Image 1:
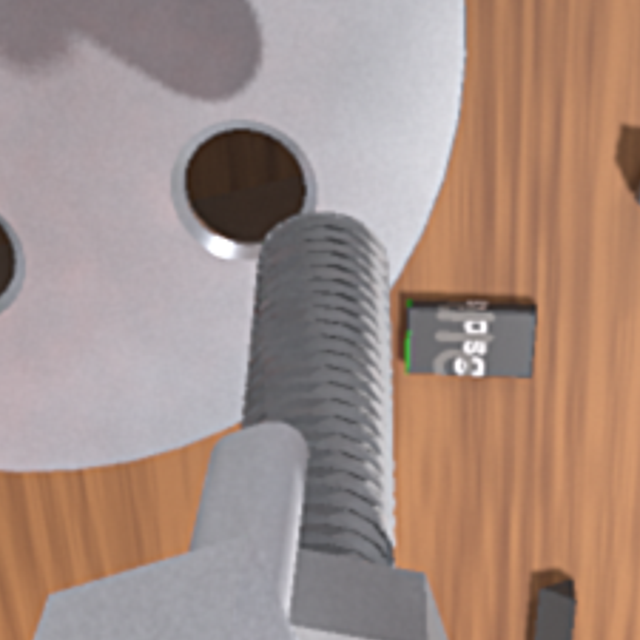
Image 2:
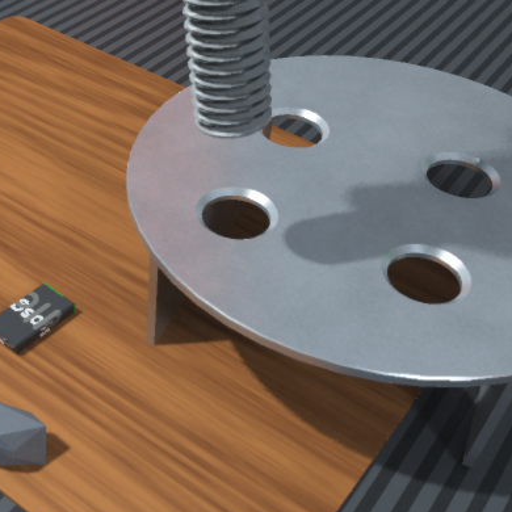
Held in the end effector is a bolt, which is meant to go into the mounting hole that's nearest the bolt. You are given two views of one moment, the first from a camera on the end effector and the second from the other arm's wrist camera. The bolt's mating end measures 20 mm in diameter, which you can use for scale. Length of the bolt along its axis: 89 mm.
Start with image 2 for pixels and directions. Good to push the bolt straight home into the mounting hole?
No. Tilt the bolt's tail end 10° to the right and 4° toward the viewer, pivoting on its tip. Move the bolt 4.3 mm to the right and 16.2 mm away from the viewer. Then guide it straight in.

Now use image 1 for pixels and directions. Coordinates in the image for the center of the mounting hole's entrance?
(244, 191)

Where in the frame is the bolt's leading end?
(323, 265)

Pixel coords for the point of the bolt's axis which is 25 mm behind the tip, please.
(319, 370)

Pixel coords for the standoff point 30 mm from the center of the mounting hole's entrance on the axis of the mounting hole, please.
(225, 261)

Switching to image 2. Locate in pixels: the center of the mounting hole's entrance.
(236, 212)

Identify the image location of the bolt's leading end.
(233, 121)

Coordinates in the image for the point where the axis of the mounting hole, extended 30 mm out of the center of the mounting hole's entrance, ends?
(248, 127)

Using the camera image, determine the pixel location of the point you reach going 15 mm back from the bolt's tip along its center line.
(229, 64)

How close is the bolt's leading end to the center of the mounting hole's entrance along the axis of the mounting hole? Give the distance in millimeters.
41.8 mm

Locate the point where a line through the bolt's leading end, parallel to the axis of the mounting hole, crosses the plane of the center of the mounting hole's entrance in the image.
(218, 245)

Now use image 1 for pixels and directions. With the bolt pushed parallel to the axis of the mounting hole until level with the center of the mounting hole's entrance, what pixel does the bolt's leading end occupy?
(337, 165)
